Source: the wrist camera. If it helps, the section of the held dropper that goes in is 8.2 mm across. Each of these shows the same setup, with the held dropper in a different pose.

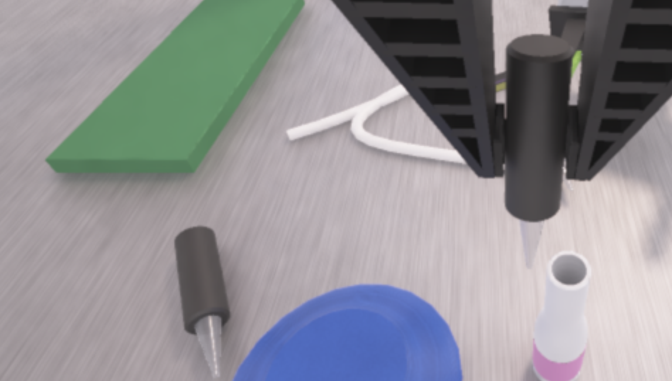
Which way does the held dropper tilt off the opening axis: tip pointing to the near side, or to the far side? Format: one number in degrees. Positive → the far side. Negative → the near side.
-11

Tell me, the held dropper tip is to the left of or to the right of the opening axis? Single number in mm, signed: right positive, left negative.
-11.2

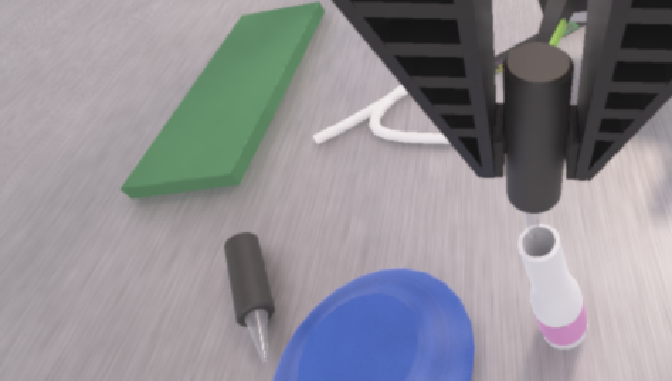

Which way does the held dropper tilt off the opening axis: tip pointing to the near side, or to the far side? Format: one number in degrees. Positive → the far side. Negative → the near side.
4

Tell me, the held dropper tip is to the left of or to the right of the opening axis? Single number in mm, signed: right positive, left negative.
-1.4
